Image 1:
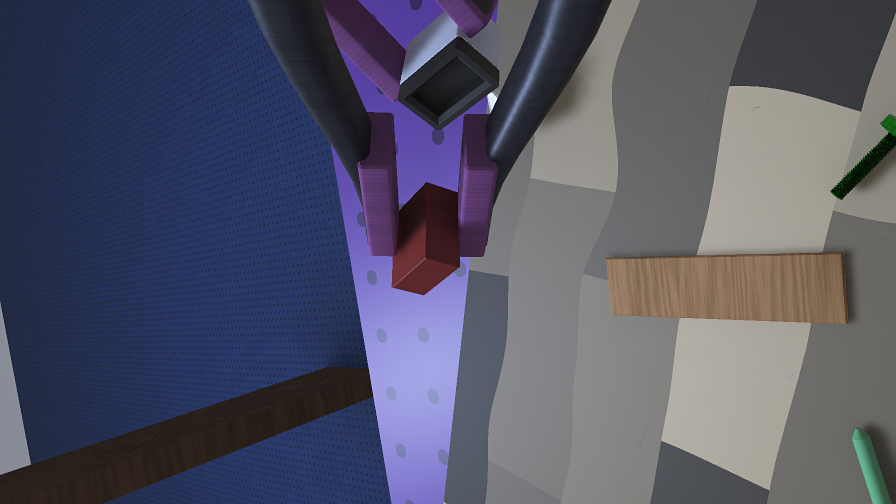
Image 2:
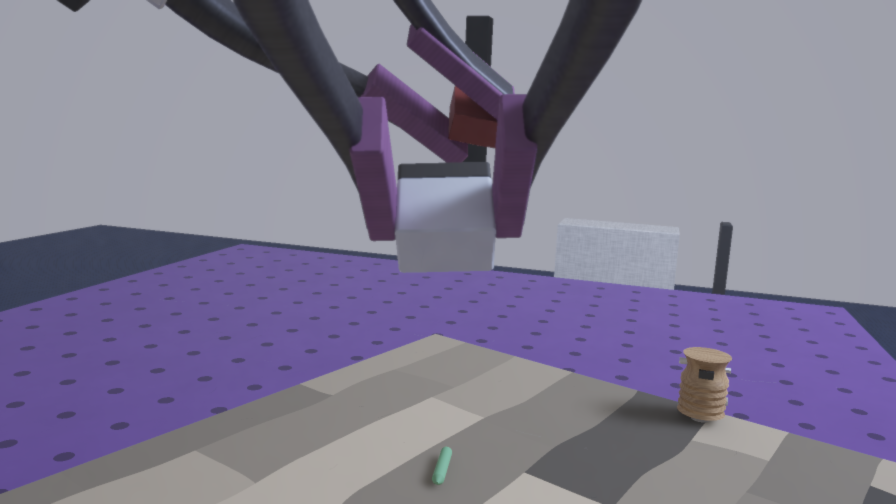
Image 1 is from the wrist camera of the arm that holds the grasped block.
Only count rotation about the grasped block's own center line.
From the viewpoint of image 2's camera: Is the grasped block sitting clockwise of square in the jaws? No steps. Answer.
no
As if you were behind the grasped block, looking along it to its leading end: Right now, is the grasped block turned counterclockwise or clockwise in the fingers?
clockwise
